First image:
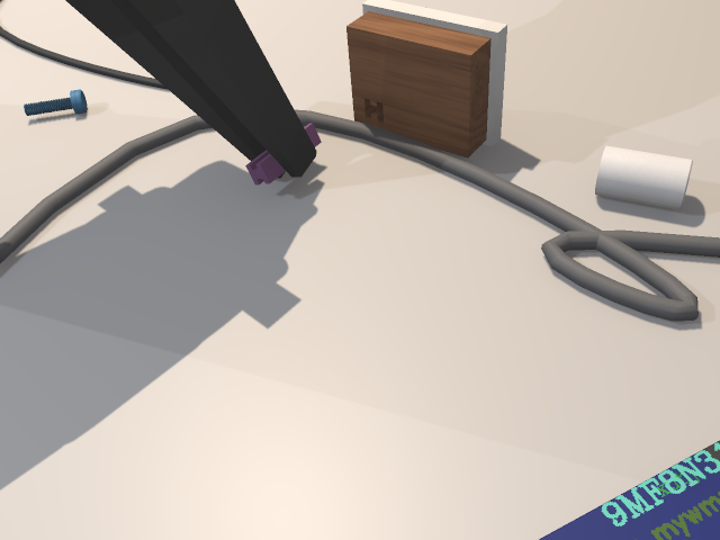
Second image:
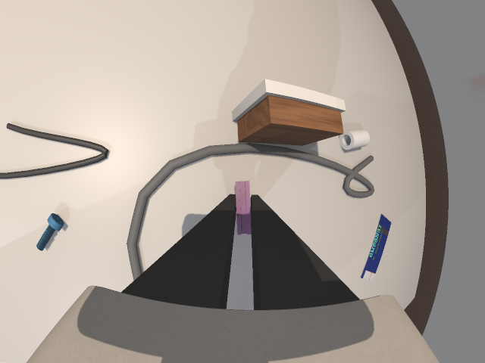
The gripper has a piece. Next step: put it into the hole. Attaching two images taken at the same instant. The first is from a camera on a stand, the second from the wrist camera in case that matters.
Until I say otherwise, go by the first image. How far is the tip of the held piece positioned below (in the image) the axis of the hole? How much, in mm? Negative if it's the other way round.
-9.2
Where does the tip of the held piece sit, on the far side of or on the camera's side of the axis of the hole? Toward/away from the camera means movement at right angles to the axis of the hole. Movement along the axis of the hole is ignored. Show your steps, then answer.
The first image: tip at (310, 133), hole at (374, 110)
The second image: tip at (242, 181), hole at (258, 139)
Let g be the gap along the axis, d the offset away from the first image's camera, and s the offset downward in the first image
s ≈ -9.2 mm
In the first image it looks 27.0 mm out along the axis: 0.71 g + 0.7 d + 0.01 s = 27.0
In the second image it looks -12.0 mm across the axis (right is positive): -0.96 d + 0.27 s = -12.0
Solving: g = 28.4 mm, d = 9.9 mm
Answer: far side
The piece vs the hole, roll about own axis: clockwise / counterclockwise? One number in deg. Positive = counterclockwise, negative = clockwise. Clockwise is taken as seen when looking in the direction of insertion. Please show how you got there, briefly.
Across its tip, its midline runs from (305, 124) to (314, 143)
Matched to the hole, that would run from (308, 124) to (311, 142)
So it's rolled about 23° counterclockwise
Answer: 23
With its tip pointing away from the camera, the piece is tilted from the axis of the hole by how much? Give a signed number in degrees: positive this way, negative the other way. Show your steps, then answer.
If it were straight, the piece would be seen about 50° from end-on
It's seen about 50° from end-on
Its back end leans 50 - 50 = 0°
Answer: 0
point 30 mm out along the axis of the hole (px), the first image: (333, 143)
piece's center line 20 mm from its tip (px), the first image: (280, 157)
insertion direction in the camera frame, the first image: [0.57, -0.58, 0.59]
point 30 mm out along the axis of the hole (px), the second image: (260, 183)
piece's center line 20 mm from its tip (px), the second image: (243, 211)
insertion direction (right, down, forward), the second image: [-0.04, -1.00, 0.04]
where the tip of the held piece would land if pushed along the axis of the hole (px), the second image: (240, 138)
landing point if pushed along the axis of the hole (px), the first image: (348, 103)
